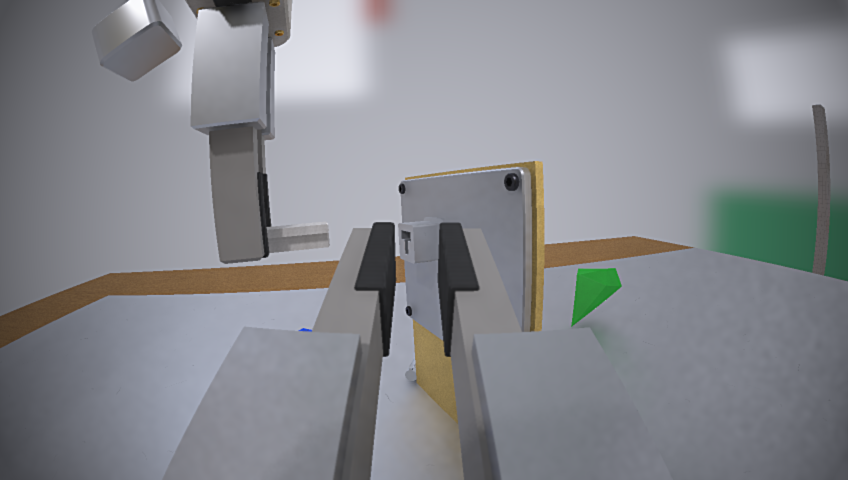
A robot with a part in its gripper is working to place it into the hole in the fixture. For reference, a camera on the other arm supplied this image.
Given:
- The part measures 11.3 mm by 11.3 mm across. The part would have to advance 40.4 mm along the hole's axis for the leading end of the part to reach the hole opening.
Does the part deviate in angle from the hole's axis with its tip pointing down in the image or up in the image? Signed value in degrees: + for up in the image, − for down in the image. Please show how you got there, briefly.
Tip at x=328, y=234
20 mm back along its center line: x=286, y=238
If it were straight, that would be at x=286, y=238
The difference has a component of 0.4 px up in the image
At about 2.19 px/mm, that's 0.4 / 2.19 = 0.2 mm
Its back end leans asin(0.2 / 20) = 1° that way, so its tip points down in the image
Answer: -1

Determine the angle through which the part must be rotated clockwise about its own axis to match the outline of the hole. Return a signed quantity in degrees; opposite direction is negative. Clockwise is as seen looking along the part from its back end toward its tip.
-2

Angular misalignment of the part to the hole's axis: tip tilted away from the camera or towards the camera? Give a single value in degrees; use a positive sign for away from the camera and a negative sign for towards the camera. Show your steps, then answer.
If it were straight, the part would be seen about 80° from end-on
It's seen about 88° from end-on
Its back end leans 88 - 80 = 8° away from the camera, so its tip points towards the camera
Answer: -8

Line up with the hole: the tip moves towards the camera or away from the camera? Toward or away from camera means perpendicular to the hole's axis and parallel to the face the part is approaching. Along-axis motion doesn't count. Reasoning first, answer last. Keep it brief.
Tip at x=328, y=234, hole at x=406, y=242
Gap along the axis ≈ 40.4 mm
Pushed straight in, it lands at x=407, y=226
Its miss has a component of 3.4 px towards the camera
Scale that way ≈ 0.76 px/mm
Offset = 3.4 / 0.76 = 4.5 mm
Answer: away

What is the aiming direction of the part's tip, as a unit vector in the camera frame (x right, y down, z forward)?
[0.95, -0.10, 0.31]

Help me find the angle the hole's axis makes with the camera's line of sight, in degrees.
67 degrees

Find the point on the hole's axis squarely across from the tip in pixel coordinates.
x=329, y=251
